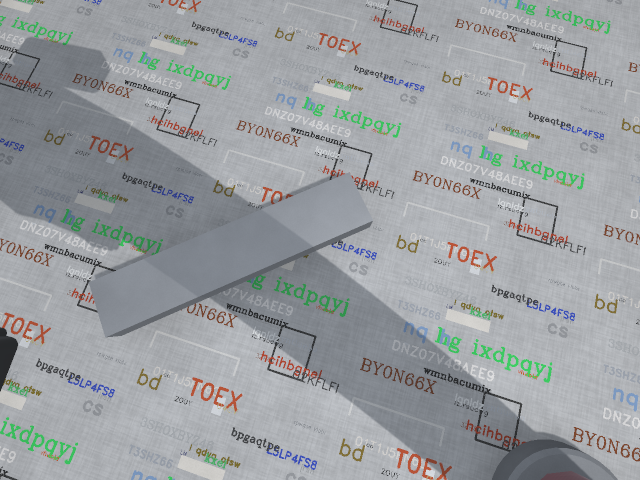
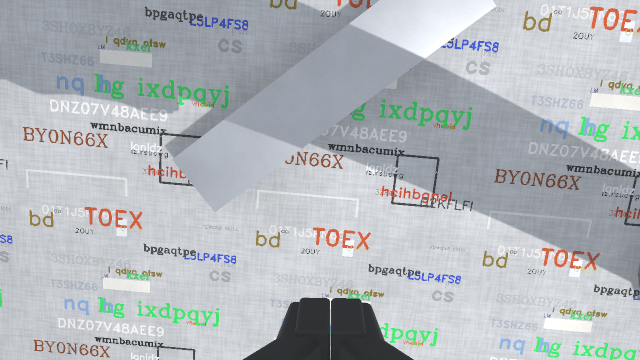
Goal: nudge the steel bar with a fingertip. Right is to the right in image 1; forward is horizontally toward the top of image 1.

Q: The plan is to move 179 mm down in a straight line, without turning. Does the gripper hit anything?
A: No
